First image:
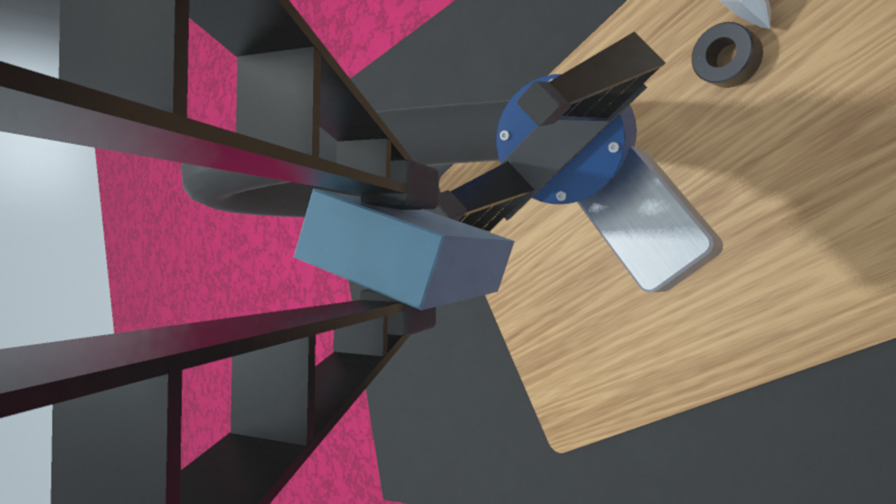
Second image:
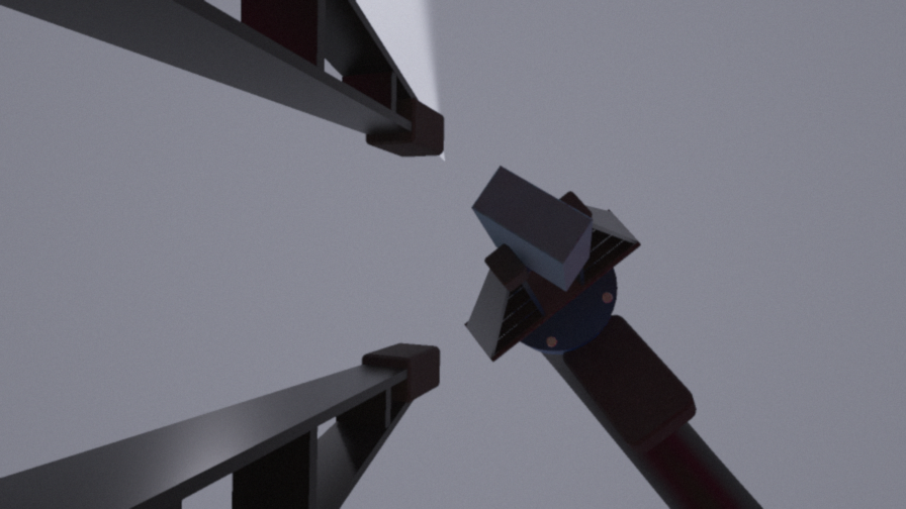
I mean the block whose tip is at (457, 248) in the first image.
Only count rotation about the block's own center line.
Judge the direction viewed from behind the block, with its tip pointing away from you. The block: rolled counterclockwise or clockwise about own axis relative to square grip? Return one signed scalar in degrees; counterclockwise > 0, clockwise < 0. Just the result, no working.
-18

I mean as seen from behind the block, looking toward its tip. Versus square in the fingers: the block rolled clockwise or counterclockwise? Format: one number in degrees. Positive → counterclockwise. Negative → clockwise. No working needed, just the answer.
-18

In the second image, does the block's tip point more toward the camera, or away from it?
Toward
